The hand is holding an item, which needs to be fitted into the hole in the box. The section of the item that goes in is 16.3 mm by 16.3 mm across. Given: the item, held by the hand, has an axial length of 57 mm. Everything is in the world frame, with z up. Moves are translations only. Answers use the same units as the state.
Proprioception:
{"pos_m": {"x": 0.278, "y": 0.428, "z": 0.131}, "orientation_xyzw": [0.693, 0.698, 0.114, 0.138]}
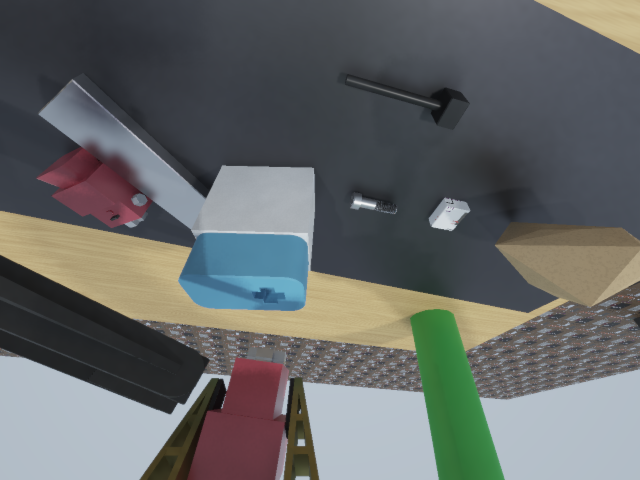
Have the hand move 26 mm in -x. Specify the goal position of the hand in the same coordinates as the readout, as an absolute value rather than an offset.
{"x": 0.252, "y": 0.428, "z": 0.131}
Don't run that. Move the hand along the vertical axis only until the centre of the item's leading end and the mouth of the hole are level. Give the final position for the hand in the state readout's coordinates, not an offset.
{"x": 0.278, "y": 0.428, "z": 0.104}
